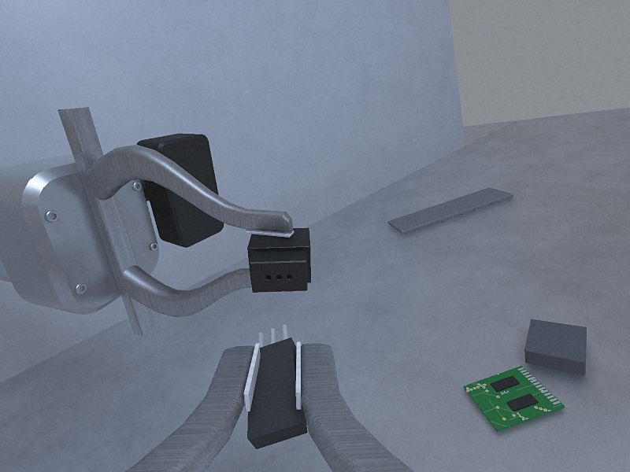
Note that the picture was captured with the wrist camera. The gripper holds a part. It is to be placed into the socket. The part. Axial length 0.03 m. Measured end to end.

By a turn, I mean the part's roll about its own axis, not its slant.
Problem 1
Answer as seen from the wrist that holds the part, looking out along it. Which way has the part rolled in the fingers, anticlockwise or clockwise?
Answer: anticlockwise

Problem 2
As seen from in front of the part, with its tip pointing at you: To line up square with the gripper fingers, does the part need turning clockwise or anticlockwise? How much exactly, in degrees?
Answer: anticlockwise, 17°
